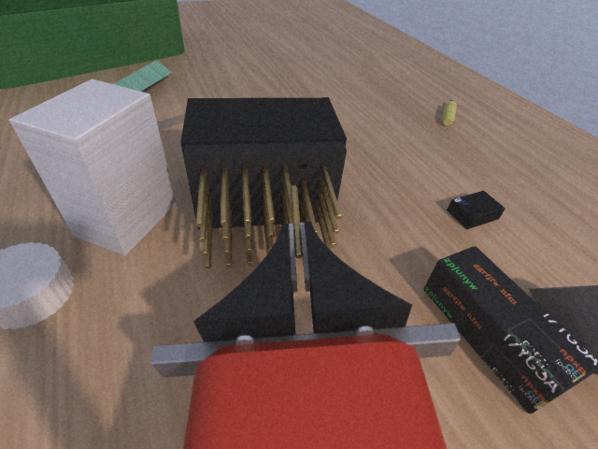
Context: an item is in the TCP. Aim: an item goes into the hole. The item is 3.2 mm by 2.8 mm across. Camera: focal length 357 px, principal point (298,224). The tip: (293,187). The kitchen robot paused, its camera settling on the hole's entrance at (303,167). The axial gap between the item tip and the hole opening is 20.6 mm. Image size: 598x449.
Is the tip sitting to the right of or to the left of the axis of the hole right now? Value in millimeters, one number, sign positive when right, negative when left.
-7
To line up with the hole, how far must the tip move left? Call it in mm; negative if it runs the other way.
-7
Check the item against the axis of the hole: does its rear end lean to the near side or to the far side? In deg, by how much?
1.4° to the near side
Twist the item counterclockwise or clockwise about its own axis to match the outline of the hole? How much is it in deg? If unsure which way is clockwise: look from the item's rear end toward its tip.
Hard to tell from this view: somewhere between 24.0° clockwise and 24.0° counterclockwise. A closer look or another angle would help.
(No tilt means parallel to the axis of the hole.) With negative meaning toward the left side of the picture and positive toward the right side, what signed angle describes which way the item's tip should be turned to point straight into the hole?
-4.8°
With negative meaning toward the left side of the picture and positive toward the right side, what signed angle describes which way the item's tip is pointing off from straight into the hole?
+4.8°
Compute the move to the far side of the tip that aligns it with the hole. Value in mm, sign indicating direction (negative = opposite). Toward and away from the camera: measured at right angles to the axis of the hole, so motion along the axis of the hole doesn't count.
+5
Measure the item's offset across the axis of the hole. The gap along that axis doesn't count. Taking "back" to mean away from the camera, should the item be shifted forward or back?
back
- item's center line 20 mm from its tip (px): (296,216)
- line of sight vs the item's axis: 38.9°
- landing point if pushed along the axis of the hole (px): (288,162)
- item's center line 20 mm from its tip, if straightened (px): (299,216)
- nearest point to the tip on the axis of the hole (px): (310,192)
